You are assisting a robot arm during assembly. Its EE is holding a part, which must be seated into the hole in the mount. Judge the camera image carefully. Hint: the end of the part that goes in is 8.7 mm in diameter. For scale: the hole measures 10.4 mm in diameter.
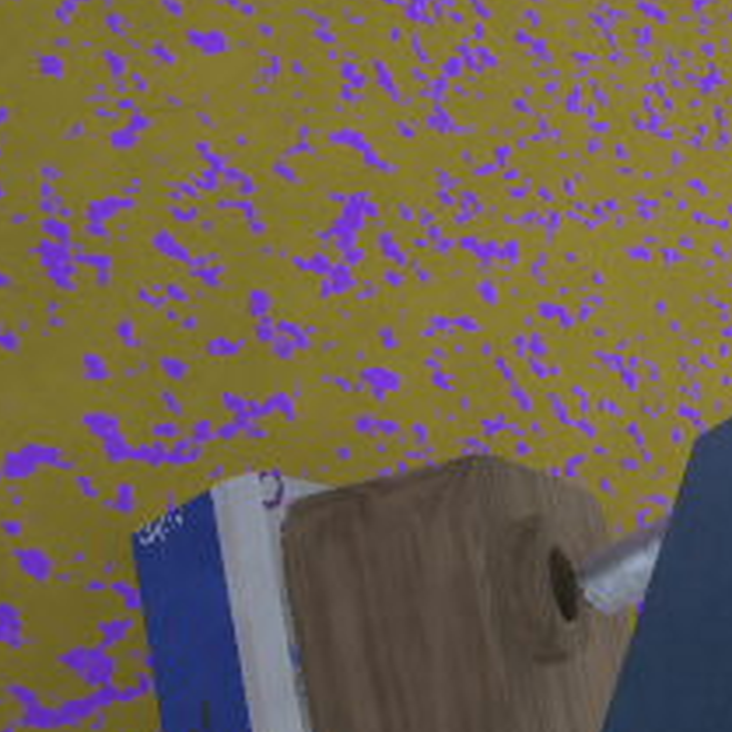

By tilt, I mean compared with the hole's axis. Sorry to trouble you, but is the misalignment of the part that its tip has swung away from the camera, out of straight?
Yes
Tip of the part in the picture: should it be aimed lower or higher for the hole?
higher
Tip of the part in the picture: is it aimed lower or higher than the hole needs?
lower
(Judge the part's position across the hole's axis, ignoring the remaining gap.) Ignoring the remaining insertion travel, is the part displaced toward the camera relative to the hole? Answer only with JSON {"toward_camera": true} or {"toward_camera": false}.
{"toward_camera": false}
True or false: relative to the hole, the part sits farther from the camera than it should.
True
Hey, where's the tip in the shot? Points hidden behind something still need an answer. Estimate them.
(593, 589)
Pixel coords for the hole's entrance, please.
(564, 584)
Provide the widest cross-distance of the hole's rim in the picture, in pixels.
77 px
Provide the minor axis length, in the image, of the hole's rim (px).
24 px
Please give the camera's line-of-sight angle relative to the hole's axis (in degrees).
72°
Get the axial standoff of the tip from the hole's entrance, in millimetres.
3 mm
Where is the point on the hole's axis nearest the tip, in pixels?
(582, 580)
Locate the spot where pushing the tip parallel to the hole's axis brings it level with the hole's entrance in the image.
(575, 593)
